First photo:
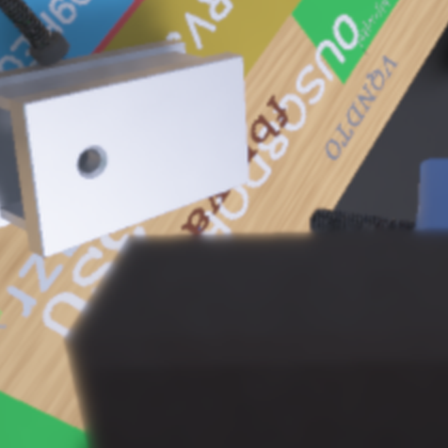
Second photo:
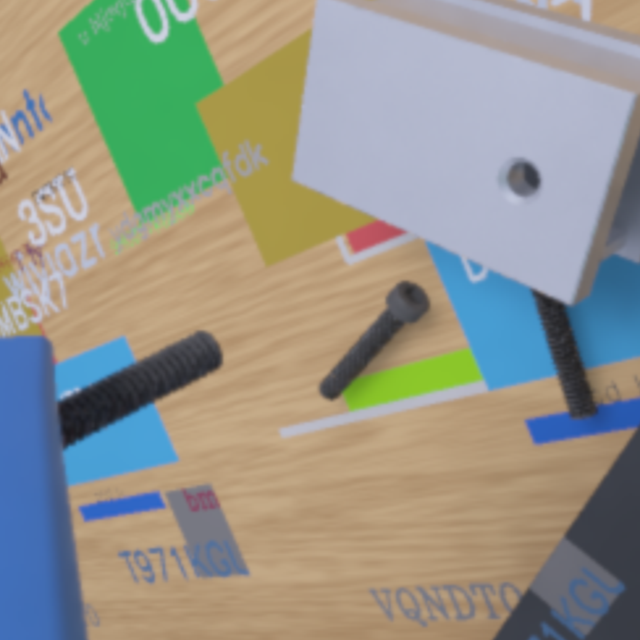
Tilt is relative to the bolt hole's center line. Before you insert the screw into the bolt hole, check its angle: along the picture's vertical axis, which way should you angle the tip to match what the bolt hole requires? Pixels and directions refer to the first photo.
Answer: Up
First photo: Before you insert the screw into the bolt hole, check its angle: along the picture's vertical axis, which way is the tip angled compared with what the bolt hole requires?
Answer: Down
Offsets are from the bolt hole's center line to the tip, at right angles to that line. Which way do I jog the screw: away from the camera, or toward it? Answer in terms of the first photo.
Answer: away
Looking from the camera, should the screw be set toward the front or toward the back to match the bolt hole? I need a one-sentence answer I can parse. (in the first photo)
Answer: It should be set toward the back.
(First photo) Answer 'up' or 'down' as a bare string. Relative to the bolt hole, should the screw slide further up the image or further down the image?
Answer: down
